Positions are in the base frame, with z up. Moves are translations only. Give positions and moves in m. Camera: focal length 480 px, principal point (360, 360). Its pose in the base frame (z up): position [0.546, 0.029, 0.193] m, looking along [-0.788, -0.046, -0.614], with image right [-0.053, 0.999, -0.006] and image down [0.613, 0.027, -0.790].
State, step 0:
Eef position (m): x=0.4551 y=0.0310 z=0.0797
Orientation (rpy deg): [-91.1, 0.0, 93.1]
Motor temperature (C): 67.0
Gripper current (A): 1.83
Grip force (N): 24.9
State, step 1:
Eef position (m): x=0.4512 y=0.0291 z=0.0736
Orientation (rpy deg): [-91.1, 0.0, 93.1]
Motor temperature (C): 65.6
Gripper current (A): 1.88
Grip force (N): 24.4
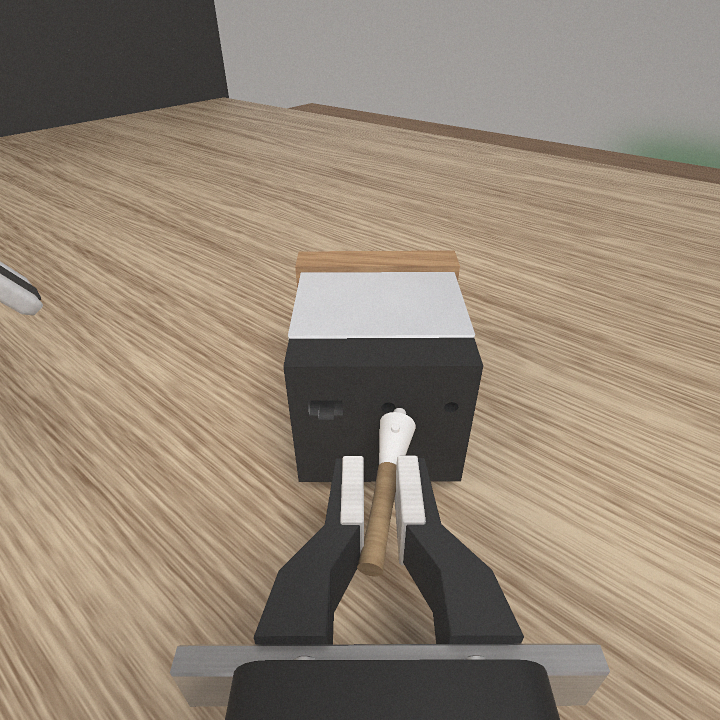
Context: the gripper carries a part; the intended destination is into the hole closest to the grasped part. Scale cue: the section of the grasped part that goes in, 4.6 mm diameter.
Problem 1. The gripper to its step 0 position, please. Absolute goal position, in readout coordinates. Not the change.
x=0.4551 y=0.0310 z=0.0797
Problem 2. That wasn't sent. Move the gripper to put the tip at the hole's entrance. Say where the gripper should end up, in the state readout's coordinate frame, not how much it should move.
x=0.4509 y=0.0249 z=0.0752
